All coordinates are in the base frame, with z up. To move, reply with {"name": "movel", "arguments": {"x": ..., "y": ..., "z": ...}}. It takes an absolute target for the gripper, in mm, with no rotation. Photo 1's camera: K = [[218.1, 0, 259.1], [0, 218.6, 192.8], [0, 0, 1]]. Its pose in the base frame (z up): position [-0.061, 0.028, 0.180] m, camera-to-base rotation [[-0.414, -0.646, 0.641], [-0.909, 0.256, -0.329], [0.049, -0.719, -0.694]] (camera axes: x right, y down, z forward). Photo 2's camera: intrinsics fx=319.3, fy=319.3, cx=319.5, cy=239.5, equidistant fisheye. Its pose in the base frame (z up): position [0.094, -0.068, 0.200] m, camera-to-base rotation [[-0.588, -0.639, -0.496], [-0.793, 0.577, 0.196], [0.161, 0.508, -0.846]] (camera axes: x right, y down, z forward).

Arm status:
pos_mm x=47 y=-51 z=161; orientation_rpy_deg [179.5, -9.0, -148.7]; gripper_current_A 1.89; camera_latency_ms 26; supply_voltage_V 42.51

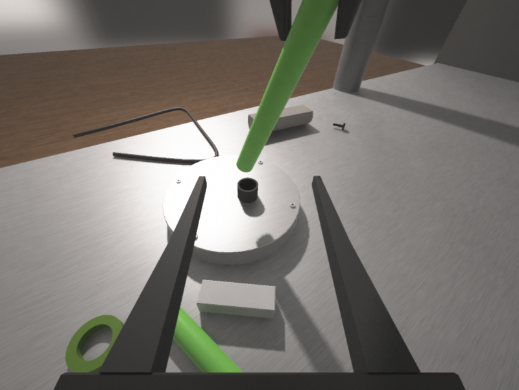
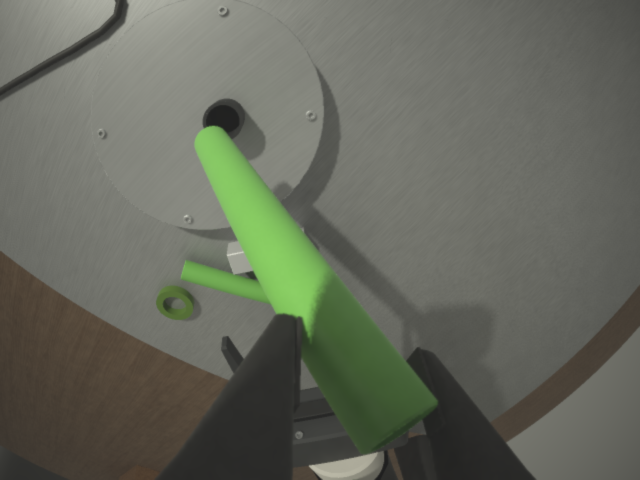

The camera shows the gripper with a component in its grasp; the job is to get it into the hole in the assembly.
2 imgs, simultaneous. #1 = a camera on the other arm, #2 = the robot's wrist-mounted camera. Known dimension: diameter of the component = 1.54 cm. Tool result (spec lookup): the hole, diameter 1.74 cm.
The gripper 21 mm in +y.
{"name": "movel", "arguments": {"x": 47, "y": -30, "z": 161}}
